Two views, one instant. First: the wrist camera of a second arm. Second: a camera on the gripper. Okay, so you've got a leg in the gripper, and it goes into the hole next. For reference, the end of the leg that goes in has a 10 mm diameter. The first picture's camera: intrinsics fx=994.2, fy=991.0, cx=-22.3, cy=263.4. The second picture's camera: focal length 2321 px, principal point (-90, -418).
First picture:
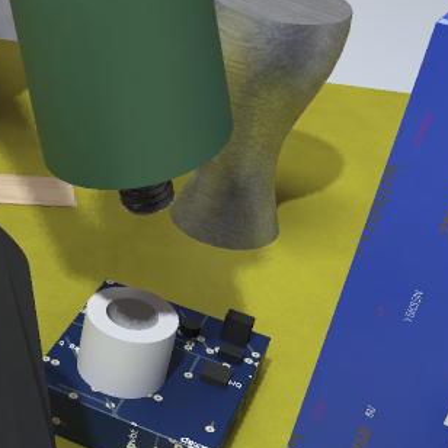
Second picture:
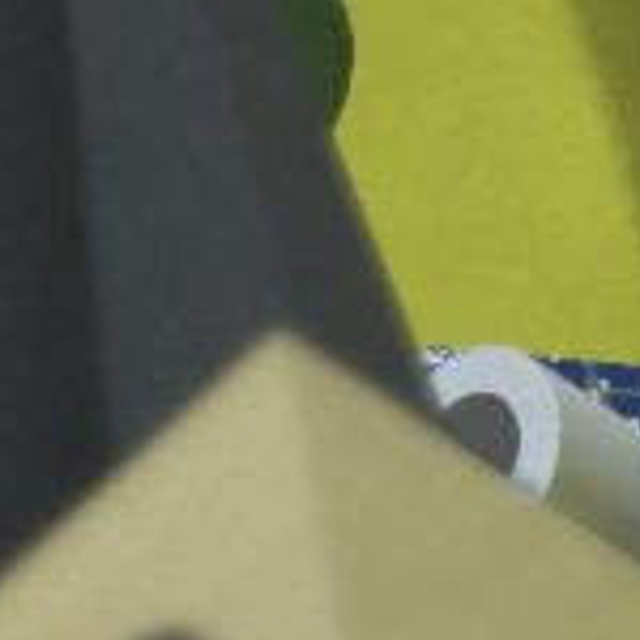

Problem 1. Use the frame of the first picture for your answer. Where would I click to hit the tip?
(148, 201)

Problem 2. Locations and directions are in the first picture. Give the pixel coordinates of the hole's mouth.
(132, 313)

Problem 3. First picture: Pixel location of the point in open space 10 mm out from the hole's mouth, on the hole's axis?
(140, 274)

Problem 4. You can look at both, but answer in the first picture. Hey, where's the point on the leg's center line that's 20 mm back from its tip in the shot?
(130, 106)

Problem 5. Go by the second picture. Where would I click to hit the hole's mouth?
(468, 454)

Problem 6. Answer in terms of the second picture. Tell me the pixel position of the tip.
(231, 208)

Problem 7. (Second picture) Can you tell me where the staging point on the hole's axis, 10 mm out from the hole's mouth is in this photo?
(386, 403)

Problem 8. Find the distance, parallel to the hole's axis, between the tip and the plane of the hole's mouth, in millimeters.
30.8 mm

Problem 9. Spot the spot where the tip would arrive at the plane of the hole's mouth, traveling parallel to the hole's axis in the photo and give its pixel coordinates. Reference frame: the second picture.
(488, 375)

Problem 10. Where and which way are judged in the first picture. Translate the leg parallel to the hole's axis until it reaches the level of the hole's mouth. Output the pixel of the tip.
(121, 331)

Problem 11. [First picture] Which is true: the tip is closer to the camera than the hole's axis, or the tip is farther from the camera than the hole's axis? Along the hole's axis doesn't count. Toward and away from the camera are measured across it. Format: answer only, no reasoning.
Closer

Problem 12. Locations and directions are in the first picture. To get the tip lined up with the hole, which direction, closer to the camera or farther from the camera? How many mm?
6.8 mm farther

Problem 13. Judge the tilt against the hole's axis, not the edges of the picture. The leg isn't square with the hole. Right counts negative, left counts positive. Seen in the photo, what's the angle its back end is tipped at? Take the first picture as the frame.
18°

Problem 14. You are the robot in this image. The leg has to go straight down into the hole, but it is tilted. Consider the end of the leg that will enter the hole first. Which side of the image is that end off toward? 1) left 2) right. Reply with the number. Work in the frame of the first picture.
2

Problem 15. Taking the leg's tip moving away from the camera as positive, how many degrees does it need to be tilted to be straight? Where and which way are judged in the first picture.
-6°

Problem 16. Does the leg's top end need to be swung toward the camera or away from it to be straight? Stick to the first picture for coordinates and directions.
The top end needs to be swung away from the camera.

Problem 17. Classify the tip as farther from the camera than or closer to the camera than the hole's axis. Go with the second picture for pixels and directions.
Farther

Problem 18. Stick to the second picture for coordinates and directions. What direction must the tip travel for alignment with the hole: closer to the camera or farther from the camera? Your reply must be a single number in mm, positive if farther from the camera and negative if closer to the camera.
-2.5
